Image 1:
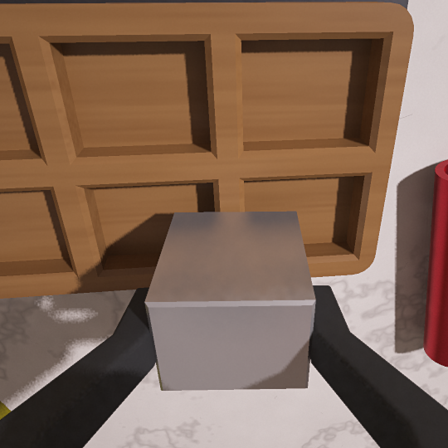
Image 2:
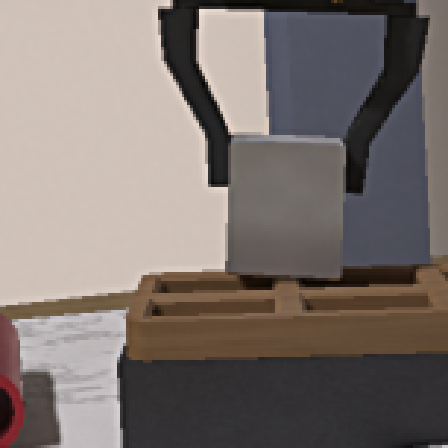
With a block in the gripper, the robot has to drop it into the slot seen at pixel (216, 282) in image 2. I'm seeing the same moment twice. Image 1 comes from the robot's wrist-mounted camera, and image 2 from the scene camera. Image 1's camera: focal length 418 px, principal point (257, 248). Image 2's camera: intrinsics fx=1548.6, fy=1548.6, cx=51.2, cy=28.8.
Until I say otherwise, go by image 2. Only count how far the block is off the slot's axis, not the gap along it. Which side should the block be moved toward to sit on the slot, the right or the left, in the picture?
left
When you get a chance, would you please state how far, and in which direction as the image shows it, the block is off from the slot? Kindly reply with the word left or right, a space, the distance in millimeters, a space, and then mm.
right 26.5 mm
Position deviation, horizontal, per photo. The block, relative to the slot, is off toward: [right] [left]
Right
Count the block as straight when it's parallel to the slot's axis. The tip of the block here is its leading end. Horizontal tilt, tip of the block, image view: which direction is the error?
Left
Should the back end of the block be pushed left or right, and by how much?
Left, 5°
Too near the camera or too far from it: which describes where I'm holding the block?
Too far from it.
